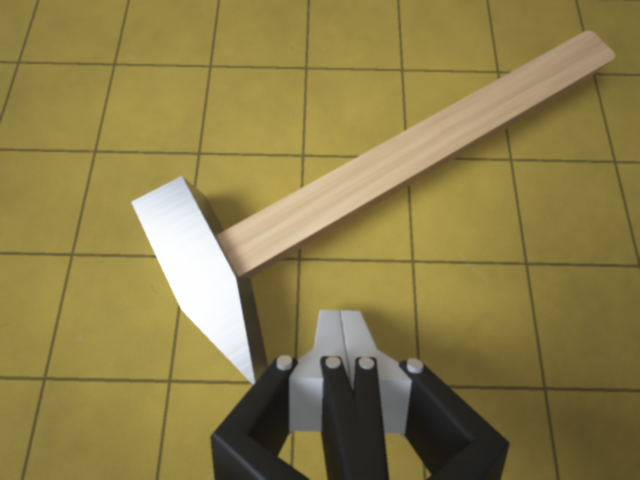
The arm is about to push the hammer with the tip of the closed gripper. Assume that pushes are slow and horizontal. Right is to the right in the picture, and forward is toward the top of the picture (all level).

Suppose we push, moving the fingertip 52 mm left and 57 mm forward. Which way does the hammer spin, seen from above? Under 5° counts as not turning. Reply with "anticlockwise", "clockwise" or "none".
anticlockwise

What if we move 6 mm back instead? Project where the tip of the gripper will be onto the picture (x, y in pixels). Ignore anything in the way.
[339, 344]

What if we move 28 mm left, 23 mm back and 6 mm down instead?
[280, 379]

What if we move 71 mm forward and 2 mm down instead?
[336, 188]

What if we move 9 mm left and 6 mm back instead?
[321, 344]

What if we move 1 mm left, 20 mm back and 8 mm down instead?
[336, 370]
